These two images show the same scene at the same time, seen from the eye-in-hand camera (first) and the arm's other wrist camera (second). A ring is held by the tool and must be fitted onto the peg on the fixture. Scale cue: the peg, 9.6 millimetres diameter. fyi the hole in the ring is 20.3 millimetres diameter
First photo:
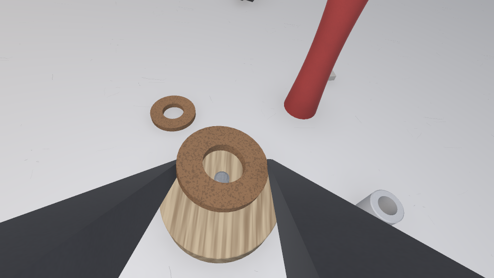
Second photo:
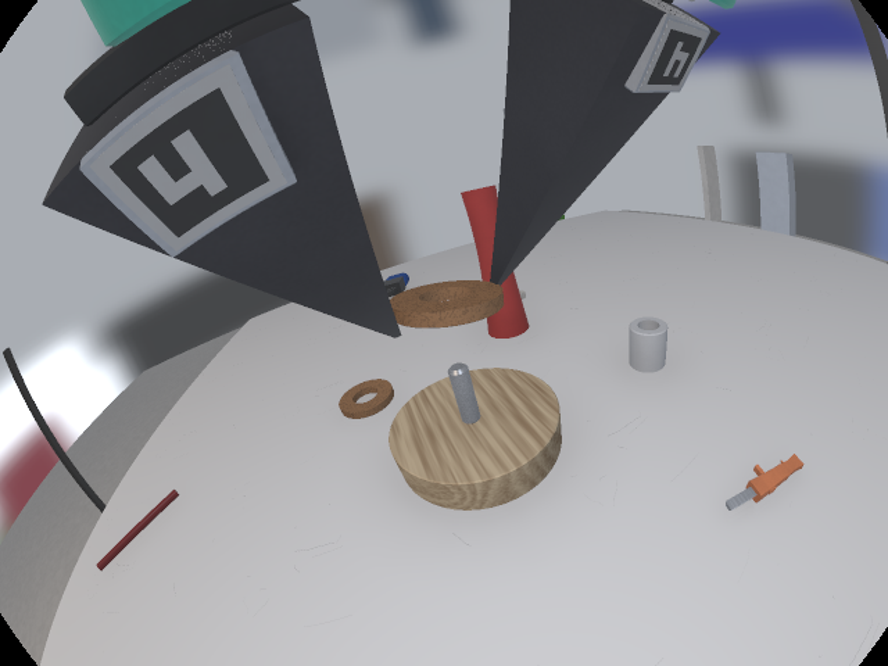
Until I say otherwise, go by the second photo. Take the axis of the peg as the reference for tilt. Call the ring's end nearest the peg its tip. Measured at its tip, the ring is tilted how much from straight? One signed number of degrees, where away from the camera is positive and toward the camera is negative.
-2°
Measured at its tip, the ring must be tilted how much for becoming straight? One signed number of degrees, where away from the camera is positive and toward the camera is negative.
+2°
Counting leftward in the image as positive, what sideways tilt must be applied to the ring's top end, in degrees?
8°
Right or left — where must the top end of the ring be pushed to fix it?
It must be pushed to the left.
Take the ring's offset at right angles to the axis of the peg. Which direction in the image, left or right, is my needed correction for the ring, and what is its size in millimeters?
Left, 2.5 mm
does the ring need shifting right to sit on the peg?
no
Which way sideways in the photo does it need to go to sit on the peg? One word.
left
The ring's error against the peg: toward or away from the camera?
Toward
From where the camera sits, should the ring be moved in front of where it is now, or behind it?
behind
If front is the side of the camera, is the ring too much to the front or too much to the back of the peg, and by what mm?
Too much to the front, 10.6 mm.
